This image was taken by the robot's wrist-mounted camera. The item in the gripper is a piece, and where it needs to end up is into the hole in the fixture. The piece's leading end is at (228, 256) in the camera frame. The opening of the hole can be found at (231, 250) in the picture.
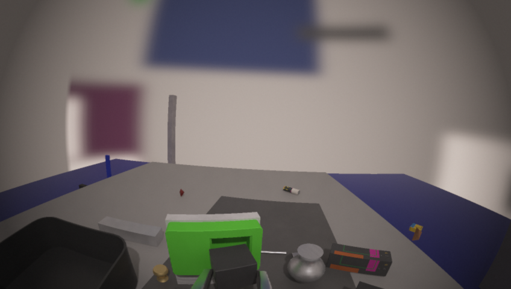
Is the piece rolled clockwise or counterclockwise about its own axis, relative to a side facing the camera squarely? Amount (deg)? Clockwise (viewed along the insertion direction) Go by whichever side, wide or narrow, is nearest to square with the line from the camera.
clockwise, 13.5 deg
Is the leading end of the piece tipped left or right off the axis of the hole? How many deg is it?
left, 5.8 deg
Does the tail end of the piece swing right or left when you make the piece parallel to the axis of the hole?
left
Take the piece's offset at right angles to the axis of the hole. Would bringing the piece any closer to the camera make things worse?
No
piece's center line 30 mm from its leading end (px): (236, 277)
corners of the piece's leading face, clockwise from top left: (209, 249), (245, 243), (245, 263), (211, 268)
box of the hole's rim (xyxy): [211, 237, 250, 262]
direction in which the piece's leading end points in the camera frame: [-0.35, -0.12, 0.93]
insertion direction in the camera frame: [-0.25, -0.12, 0.96]
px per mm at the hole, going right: 1.0
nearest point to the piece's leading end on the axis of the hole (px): (231, 251)
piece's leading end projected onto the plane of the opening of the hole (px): (227, 255)
